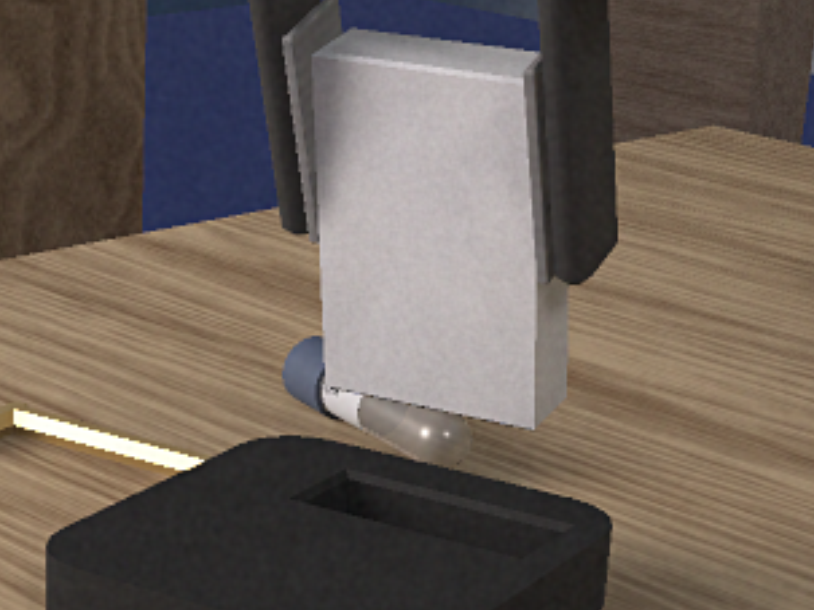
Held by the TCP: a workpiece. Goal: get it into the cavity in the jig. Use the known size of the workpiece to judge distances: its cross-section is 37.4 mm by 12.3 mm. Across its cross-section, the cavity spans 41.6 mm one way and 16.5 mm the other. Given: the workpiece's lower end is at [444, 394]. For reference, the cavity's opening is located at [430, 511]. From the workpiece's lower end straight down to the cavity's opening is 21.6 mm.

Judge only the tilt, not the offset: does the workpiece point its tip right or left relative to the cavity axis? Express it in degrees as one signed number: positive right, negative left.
4
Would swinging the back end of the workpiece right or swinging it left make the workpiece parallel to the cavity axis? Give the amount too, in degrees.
Right, 4 deg
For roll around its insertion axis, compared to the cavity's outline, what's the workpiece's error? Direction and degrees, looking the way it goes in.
Counterclockwise 3°
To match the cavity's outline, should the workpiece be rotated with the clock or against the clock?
with
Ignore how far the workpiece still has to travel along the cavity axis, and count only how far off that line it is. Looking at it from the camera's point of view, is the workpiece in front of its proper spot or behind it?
front
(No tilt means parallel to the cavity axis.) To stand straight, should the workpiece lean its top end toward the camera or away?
away
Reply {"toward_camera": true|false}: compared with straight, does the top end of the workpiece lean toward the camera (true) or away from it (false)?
{"toward_camera": true}
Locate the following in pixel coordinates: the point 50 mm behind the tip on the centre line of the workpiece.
[441, 100]
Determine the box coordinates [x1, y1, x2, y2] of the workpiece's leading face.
[331, 360, 561, 430]
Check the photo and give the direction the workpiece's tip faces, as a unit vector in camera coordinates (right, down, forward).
[0.07, 0.84, 0.53]
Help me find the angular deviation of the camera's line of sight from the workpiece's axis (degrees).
63 deg
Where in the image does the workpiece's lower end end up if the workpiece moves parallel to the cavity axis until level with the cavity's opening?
[435, 518]
